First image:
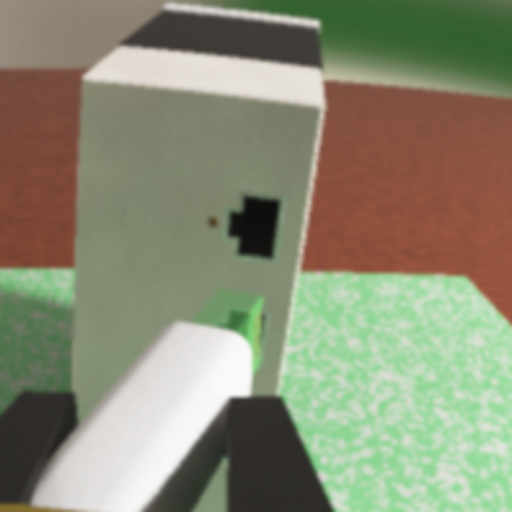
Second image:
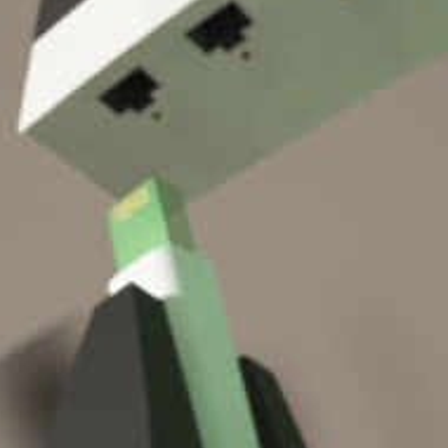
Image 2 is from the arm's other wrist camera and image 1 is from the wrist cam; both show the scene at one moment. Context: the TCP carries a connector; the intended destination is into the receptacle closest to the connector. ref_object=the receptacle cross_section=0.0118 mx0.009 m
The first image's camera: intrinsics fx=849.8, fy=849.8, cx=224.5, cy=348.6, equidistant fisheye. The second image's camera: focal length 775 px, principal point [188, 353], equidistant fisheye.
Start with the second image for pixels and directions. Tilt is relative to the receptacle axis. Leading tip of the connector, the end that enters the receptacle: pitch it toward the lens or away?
Away

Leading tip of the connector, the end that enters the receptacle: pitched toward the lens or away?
Toward the lens

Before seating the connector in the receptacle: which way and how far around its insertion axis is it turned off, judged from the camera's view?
counterclockwise 5°

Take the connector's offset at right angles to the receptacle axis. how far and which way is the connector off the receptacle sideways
2.8 mm right

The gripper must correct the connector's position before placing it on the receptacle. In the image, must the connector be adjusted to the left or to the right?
To the left

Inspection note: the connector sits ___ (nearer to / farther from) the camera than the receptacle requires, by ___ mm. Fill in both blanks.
Nearer to, 1.5 mm

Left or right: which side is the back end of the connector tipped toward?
Right
